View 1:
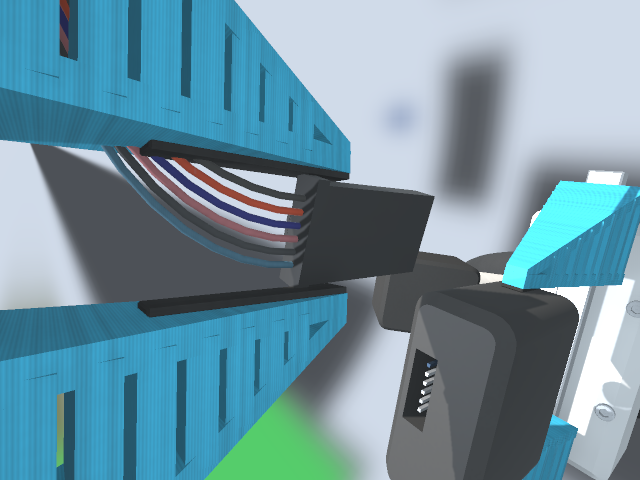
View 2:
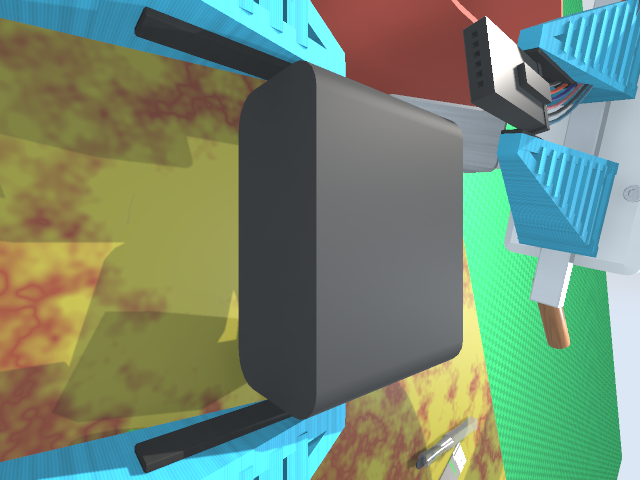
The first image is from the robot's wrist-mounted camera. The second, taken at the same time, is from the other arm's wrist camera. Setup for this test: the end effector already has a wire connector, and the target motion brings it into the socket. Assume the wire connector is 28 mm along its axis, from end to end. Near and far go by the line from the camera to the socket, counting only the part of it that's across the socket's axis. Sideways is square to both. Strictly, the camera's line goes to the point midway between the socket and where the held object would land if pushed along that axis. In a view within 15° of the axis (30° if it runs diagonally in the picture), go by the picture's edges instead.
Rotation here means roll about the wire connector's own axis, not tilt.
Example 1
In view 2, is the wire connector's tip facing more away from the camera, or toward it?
Toward

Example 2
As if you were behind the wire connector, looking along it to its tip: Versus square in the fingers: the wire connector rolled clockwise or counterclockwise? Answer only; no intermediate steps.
Clockwise

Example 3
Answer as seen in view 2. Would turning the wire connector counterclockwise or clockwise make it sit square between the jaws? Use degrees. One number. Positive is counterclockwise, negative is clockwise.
-18
